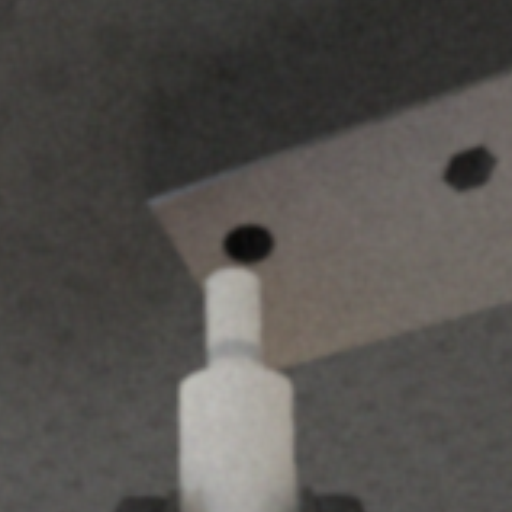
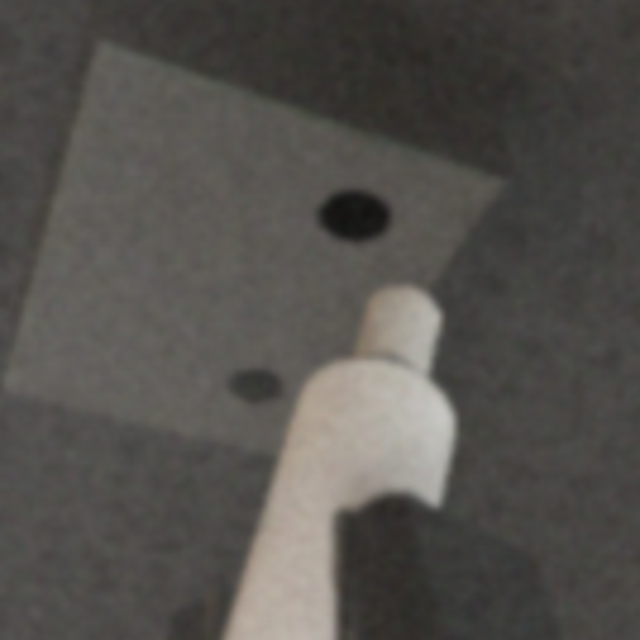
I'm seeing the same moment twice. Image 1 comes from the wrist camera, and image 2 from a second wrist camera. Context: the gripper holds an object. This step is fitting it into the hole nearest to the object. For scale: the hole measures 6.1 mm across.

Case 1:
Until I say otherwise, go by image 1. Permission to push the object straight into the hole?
No. Swing the object's back end 3° right and 15° towards the camera, pivoting on its tip. Shift the object 2 mm right and 4 mm away from the camera. Then slide it straight in.

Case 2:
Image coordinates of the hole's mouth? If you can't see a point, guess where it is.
[248, 244]

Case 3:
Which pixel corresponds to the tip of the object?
[233, 282]

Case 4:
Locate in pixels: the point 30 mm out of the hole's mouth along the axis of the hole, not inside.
[268, 461]

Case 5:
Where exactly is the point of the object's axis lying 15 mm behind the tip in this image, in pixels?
[236, 414]

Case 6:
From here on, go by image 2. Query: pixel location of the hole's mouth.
[354, 217]

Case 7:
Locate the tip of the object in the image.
[403, 314]

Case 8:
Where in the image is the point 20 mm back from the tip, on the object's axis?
[356, 496]

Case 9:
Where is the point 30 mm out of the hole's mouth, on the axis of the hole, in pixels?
[345, 539]

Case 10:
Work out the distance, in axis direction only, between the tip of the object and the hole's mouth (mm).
9

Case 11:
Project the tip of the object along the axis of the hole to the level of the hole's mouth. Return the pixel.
[404, 224]

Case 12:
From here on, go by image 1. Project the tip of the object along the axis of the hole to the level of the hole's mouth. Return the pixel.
[228, 221]
